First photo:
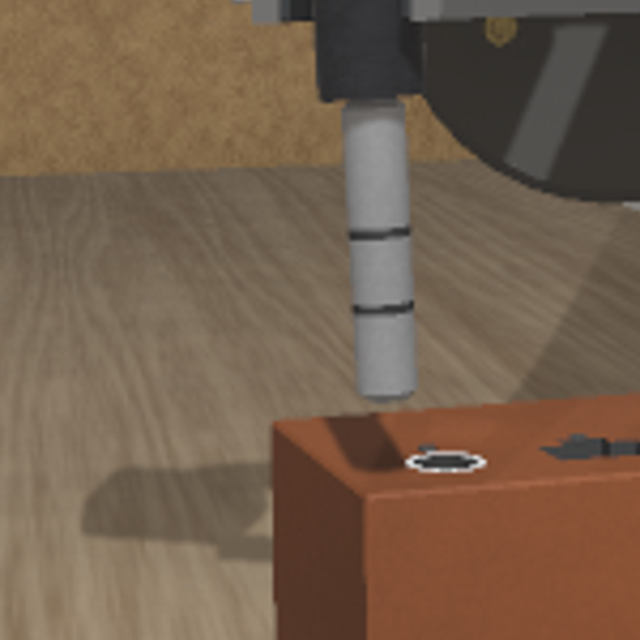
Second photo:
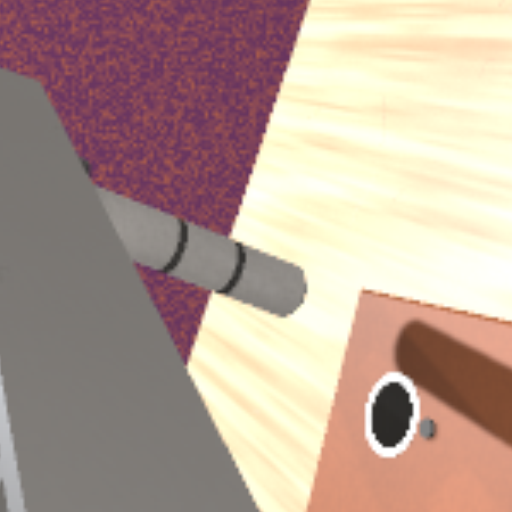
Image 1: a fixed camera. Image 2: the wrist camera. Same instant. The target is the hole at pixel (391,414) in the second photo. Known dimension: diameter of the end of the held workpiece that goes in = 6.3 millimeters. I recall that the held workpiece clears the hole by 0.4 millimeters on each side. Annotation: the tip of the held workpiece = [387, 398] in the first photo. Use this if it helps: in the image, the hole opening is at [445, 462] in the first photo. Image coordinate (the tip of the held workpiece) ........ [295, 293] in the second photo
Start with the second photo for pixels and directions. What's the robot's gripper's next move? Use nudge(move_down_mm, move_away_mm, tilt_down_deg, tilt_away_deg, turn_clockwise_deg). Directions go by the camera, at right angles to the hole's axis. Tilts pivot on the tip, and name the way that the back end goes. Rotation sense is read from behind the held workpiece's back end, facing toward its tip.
nudge(9.5, -8.9, 3, 1, 0)
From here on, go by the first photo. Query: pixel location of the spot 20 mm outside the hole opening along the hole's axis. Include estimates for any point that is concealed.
[447, 278]
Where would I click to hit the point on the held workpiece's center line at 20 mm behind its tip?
[377, 200]
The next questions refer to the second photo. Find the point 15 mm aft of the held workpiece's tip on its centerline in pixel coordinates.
[184, 250]
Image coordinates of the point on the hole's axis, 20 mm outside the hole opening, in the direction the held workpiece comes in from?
[229, 364]
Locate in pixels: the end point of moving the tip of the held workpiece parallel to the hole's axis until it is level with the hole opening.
[364, 316]
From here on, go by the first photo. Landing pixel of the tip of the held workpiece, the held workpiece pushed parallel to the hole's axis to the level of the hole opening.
[387, 487]
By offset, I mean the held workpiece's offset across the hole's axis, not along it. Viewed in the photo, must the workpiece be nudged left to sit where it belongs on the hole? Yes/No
No
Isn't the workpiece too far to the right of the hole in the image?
No
